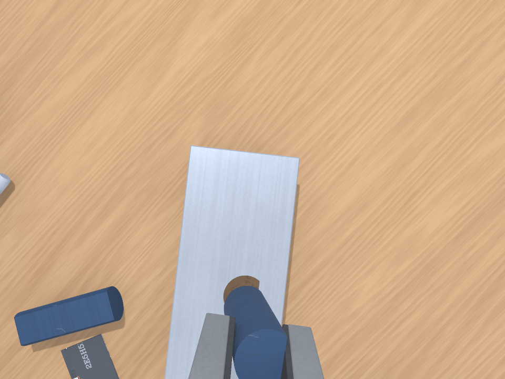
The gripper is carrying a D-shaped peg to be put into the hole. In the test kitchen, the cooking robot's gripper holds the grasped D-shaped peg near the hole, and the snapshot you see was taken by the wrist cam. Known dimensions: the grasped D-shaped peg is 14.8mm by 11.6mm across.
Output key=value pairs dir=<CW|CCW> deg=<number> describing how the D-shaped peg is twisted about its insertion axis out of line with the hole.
dir=CW deg=2.3
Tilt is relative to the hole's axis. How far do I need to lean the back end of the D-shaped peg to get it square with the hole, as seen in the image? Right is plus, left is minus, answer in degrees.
-4.6°
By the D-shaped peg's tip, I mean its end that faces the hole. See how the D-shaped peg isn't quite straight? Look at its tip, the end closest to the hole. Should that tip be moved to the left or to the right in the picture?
Right
